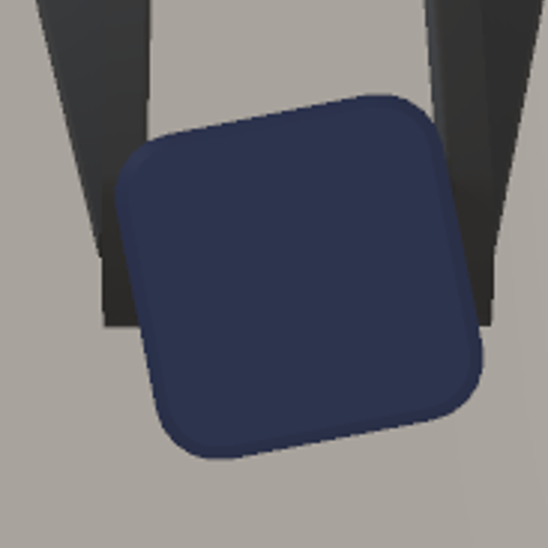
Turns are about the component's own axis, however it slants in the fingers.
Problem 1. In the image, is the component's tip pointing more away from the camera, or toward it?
toward

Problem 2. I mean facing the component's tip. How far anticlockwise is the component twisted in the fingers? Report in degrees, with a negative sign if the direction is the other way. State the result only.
11

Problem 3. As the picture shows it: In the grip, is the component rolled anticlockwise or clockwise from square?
anticlockwise
